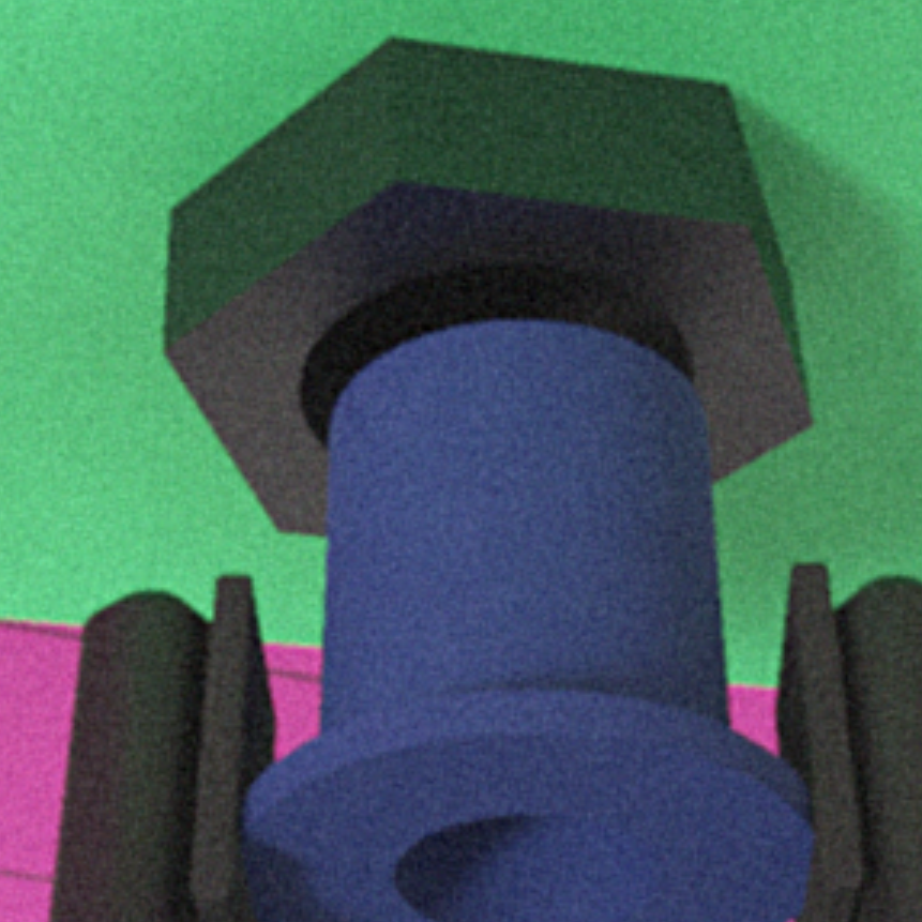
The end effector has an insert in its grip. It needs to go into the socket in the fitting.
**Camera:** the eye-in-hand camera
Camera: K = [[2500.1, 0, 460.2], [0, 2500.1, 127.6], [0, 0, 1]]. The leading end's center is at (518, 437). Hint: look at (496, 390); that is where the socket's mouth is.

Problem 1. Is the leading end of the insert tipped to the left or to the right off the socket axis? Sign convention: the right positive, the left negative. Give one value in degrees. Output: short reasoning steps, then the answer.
Leading end at (518, 437)
20 mm back along its center line: (526, 795)
If it were straight, that would be at (542, 795)
The difference has a component of 16.5 px to the left
At about 21.82 px/mm, that's 16.5 / 21.82 = 0.8 mm
Its tail end leans asin(0.8 / 20) = 2° that way, so its leading end points to the right
Final answer: 2
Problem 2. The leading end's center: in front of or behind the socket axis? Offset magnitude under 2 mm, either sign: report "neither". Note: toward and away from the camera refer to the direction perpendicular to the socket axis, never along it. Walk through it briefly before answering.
Leading end at (518, 437), socket at (496, 390)
Gap along the axis ≈ 3.2 mm
Pushed straight in, it lands at (515, 387)
Its miss has a component of 1.3 px toward the viewer
Scale that way ≈ 11.45 px/mm
Offset = 1.3 / 11.45 = 0.1 mm
Final answer: neither
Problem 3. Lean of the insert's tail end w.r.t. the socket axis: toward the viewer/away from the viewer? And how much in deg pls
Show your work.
Leading end at (518, 437)
20 mm back along its center line: (526, 795)
If it were straight, that would be at (542, 795)
The difference has a component of 1.0 px toward the viewer
At about 10.39 px/mm, that's 1.0 / 10.39 = 0.1 mm
Its tail end leans asin(0.1 / 20) = 0° that way
Final answer: 0°
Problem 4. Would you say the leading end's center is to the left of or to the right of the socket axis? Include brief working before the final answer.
Leading end at (518, 437), socket at (496, 390)
Gap along the axis ≈ 3.2 mm
Pushed straight in, it lands at (515, 387)
Its miss has a component of 18.7 px to the right
Scale that way ≈ 19.19 px/mm
Offset = 18.7 / 19.19 = 1.0 mm
Final answer: right
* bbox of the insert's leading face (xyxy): [330, 321, 705, 541]
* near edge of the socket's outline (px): (488, 264)
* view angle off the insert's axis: 54°
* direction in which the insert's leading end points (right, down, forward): [0.00, -0.74, 0.68]
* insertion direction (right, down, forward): [-0.04, -0.74, 0.67]
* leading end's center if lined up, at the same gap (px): (499, 439)
